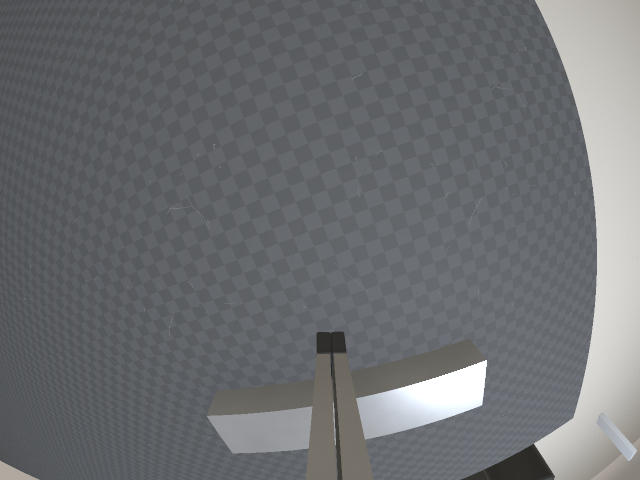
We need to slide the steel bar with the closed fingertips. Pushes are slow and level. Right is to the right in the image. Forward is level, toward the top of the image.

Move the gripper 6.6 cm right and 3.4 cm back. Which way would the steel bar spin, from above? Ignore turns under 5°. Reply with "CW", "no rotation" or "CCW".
CW
